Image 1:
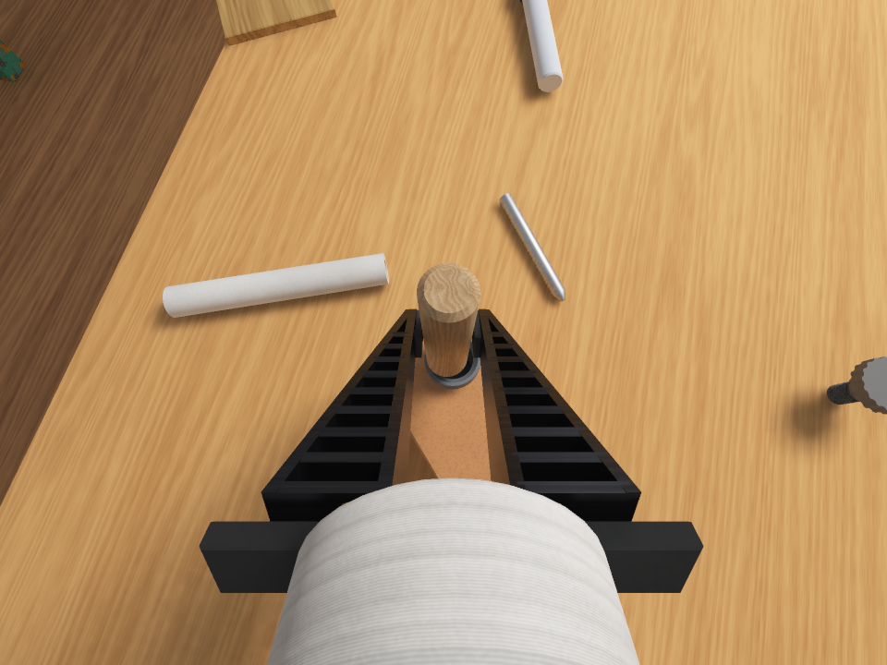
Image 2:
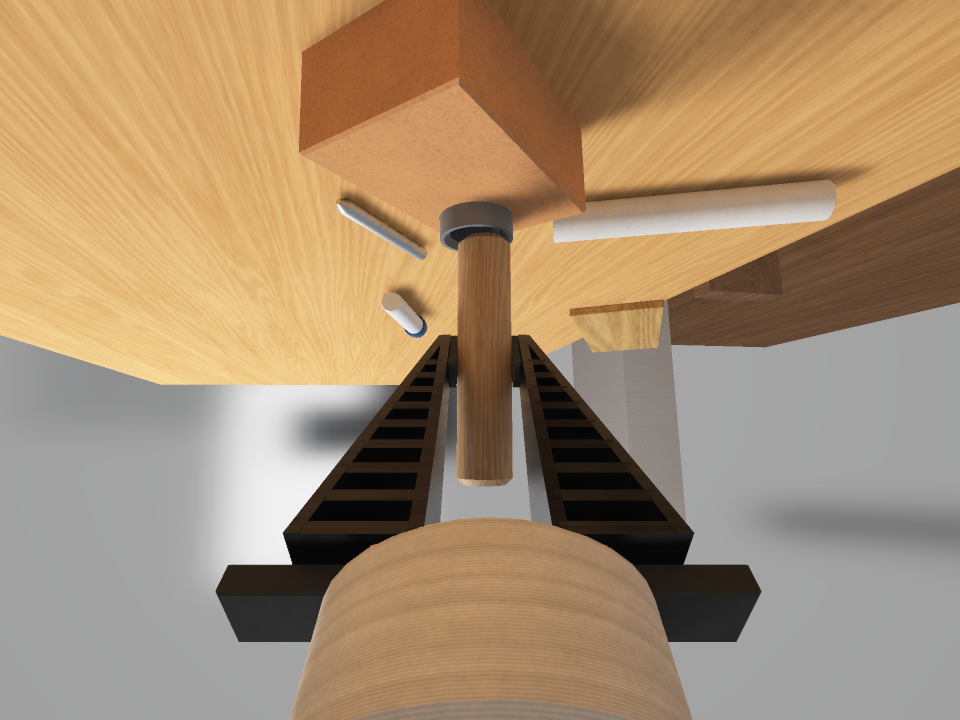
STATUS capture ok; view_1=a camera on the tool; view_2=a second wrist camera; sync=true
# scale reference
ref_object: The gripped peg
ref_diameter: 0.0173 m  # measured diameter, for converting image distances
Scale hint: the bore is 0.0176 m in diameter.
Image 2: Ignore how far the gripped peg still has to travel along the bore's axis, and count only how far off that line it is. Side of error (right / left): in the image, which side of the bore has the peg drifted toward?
Right
